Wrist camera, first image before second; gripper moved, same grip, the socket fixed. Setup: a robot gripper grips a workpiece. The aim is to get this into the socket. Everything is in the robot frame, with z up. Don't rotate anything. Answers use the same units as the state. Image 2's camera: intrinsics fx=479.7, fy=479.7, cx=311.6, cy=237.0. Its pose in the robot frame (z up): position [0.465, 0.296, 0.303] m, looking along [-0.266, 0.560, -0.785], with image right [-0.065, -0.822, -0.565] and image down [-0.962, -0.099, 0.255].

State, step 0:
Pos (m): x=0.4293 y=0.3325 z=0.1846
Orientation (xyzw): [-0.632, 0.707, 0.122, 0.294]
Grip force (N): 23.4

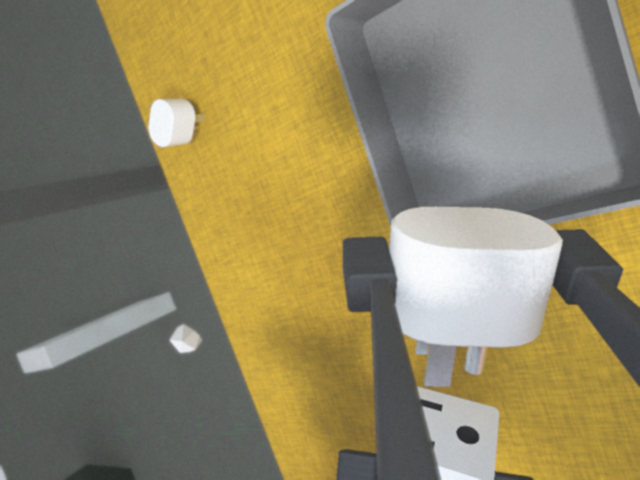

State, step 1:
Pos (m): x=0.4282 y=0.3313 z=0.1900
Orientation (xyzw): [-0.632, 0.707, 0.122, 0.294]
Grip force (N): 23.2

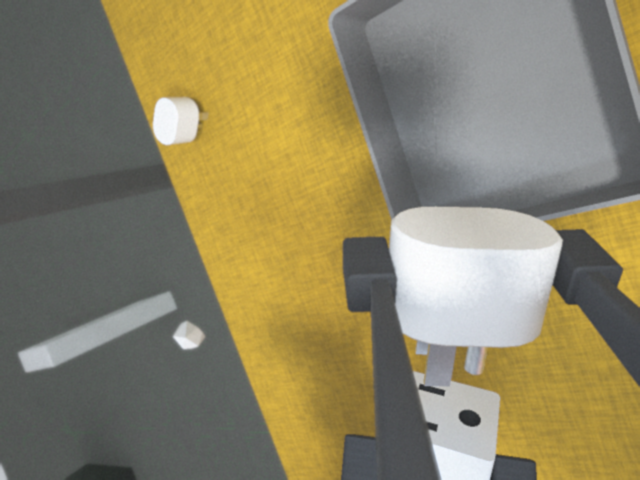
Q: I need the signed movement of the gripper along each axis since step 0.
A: x=-0.0011 y=-0.0012 z=0.0054

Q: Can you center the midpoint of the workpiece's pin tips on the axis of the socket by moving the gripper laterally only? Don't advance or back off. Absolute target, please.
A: x=0.4274 y=0.3299 z=0.1931

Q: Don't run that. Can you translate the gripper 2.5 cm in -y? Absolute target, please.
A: x=0.4282 y=0.3063 z=0.1900
